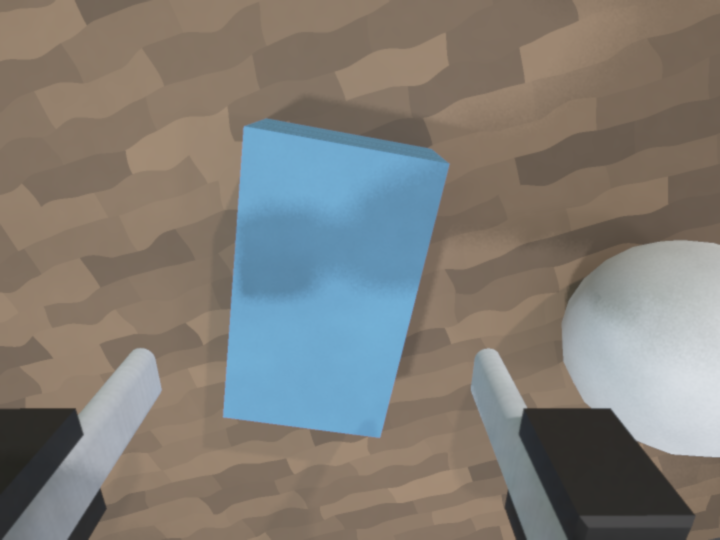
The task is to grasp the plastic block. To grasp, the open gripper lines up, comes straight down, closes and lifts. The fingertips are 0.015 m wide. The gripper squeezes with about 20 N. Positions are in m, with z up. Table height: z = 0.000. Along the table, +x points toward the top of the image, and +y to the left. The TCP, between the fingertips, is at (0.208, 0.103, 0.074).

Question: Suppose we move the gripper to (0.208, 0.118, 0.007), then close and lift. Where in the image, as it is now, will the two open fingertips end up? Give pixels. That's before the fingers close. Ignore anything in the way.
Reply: (192, 270) and (393, 270)

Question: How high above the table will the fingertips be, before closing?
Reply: 0.007 m

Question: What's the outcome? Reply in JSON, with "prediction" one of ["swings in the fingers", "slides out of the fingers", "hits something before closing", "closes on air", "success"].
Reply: {"prediction": "hits something before closing"}
